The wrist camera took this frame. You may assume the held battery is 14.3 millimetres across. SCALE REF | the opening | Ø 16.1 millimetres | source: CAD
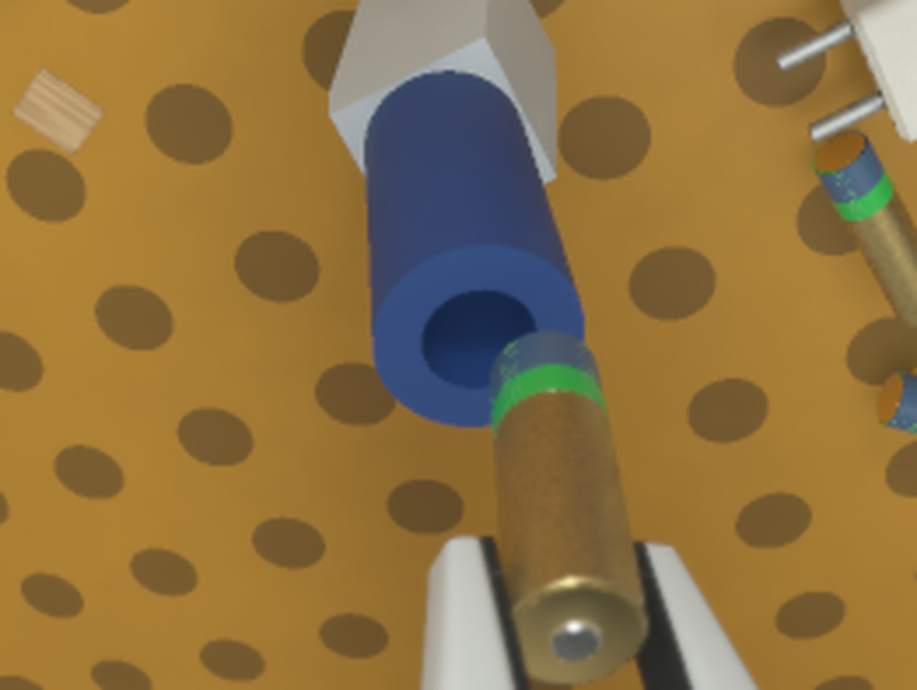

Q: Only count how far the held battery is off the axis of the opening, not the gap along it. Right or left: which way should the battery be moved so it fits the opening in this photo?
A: left
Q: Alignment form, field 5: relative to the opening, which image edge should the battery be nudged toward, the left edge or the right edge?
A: Left edge
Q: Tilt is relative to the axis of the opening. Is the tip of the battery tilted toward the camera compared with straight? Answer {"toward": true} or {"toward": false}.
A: {"toward": false}
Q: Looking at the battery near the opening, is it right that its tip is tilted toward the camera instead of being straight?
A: No
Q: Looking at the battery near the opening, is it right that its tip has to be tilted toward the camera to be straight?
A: Yes
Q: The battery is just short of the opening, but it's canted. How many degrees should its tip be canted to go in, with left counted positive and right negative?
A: +3°
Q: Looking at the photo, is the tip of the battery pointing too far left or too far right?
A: It's pointing too far right.
